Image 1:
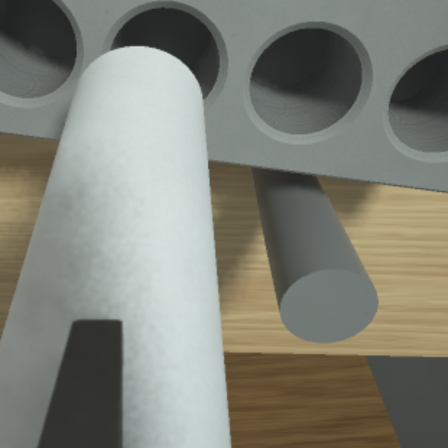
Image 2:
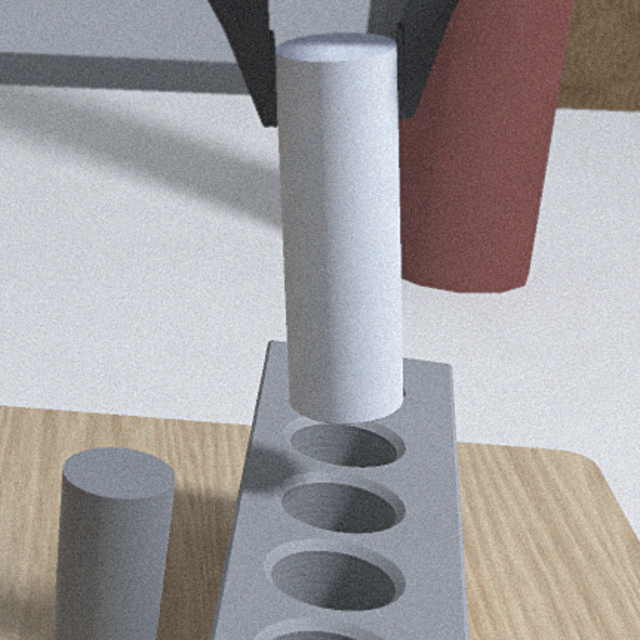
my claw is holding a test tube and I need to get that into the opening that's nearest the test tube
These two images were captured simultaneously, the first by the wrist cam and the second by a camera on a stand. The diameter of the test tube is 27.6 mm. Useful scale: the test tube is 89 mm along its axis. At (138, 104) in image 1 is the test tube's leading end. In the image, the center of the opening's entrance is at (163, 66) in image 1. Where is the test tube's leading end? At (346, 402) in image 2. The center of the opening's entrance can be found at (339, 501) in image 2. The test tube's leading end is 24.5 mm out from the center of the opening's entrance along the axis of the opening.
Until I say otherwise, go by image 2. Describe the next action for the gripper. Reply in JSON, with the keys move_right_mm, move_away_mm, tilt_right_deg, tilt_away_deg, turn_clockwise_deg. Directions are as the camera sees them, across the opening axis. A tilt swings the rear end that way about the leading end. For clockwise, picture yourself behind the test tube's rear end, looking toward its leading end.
{"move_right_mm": 1.7, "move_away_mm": -4.7, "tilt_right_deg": 9, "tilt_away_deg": 2, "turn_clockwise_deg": 0}
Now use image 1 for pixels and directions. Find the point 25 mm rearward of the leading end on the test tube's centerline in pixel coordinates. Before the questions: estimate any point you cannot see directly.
(131, 173)
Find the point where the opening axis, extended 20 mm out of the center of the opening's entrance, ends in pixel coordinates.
(161, 93)
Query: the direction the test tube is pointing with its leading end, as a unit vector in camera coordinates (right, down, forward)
[0.04, -0.61, 0.79]
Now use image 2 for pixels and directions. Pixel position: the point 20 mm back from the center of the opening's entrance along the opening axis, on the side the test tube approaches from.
(349, 428)
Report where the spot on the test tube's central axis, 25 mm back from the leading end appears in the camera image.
(343, 307)
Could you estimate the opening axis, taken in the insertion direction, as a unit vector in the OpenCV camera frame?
[-0.07, 0.94, 0.34]
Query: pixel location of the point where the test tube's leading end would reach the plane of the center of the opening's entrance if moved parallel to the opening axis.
(334, 492)
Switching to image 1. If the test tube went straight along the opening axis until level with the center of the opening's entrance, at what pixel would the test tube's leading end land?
(144, 70)
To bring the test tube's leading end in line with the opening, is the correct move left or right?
Right
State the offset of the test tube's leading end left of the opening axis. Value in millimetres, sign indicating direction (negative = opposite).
4.7
